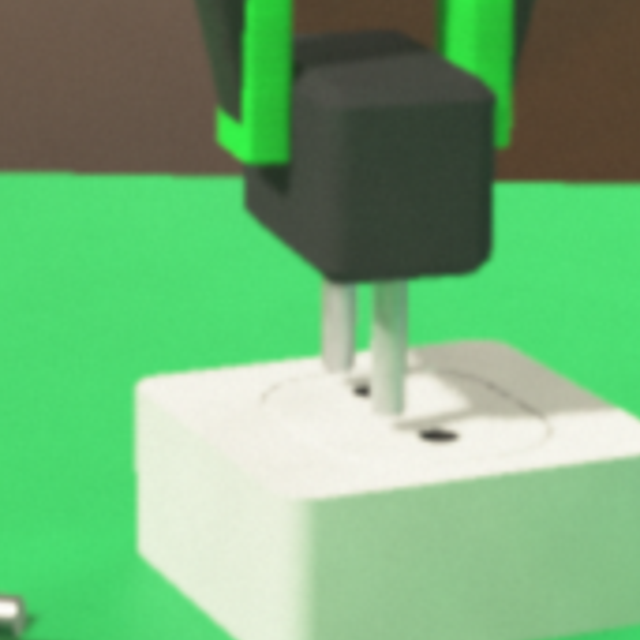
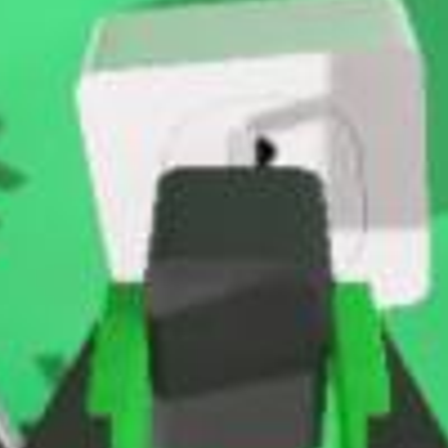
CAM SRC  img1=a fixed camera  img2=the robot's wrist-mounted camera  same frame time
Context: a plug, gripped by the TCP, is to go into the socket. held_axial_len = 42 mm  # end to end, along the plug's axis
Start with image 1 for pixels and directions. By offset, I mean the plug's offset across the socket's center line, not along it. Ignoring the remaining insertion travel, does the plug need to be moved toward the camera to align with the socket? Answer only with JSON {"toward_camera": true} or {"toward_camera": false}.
{"toward_camera": true}
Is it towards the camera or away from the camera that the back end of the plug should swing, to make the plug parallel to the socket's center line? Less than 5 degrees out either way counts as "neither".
neither
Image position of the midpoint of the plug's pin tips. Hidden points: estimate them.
(362, 390)
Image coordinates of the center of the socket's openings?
(405, 413)
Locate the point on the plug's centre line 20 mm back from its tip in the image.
(365, 236)
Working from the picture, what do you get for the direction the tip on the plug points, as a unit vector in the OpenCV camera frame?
[-0.02, 0.96, 0.29]
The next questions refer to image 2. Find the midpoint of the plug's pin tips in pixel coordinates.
(239, 189)
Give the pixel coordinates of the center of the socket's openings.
(266, 201)
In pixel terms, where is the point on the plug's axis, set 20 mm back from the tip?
(239, 268)
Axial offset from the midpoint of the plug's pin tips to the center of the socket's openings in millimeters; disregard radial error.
2.2 mm
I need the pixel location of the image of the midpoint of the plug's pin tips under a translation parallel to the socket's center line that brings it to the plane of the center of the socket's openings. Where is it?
(239, 182)
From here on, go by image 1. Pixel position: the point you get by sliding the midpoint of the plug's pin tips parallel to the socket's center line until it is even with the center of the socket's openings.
(362, 407)
